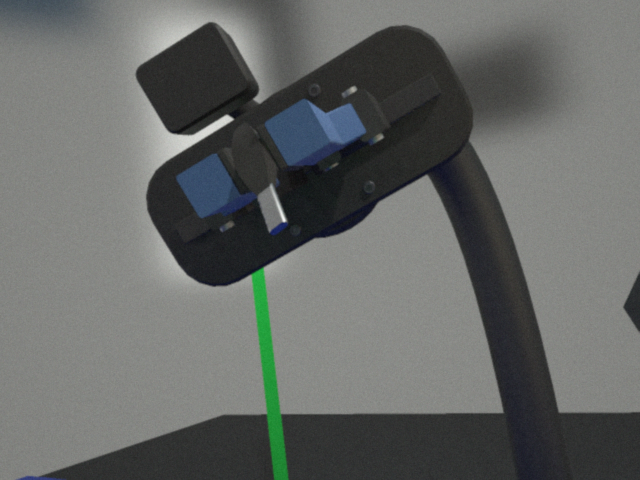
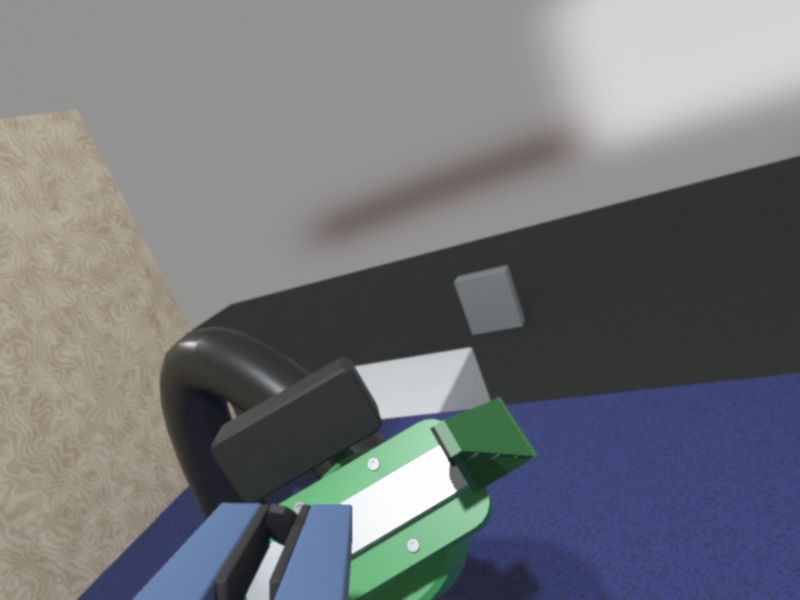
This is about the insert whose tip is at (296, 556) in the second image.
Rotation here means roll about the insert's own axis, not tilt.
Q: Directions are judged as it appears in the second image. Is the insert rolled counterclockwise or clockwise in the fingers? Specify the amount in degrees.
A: Clockwise, 10°
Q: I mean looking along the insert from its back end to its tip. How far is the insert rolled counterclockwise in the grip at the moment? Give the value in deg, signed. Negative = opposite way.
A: -10
